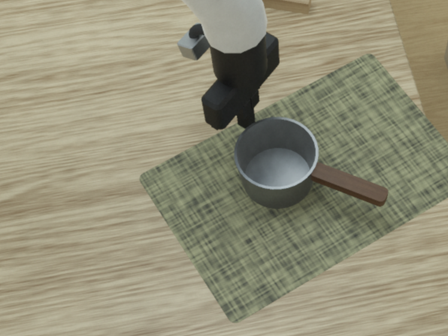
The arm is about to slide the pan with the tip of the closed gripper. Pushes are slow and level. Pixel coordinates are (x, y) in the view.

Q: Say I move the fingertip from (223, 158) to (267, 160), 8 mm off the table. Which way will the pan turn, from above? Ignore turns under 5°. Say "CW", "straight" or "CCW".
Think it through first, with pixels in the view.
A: In the view, it goes mostly right.
The center of mass is at (281, 169). Projected to the push's height, it's at (282, 176).
The push's line passes above the center of mass.
Pushing right, above the center of mass, turns it clockwise.
Answer: CW
